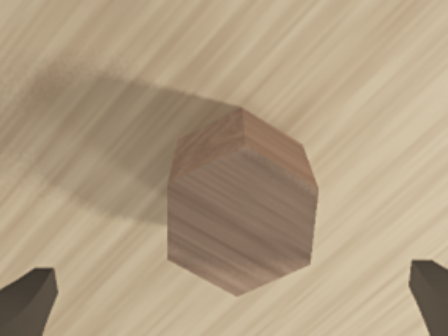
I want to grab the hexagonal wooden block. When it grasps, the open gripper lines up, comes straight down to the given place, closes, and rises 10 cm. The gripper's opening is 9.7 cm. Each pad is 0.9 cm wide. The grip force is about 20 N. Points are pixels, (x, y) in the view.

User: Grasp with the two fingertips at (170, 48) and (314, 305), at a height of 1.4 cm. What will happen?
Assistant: It's held firmly, and lifts cleanly.
